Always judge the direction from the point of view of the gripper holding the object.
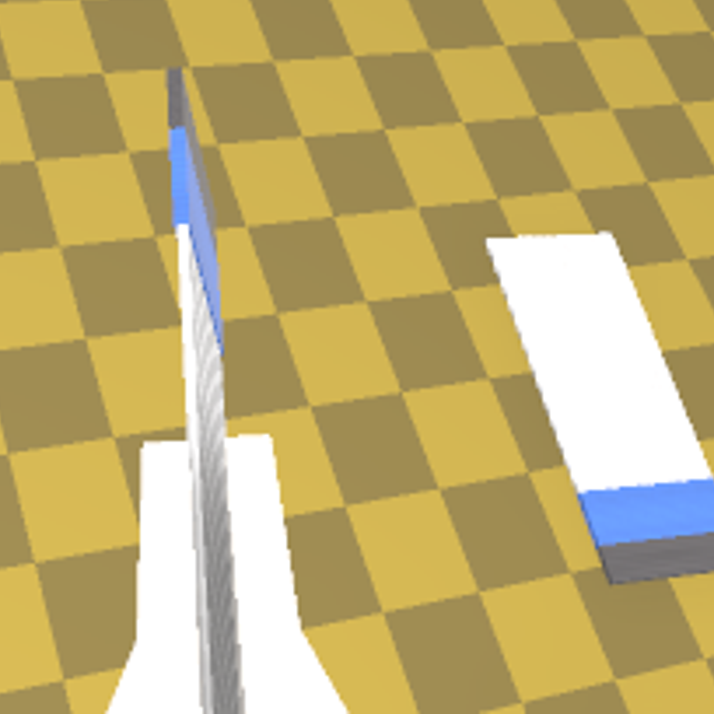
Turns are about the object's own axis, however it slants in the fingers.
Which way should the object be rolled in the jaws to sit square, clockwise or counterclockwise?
Clockwise

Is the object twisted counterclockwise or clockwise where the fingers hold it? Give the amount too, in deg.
Counterclockwise, 5.1°
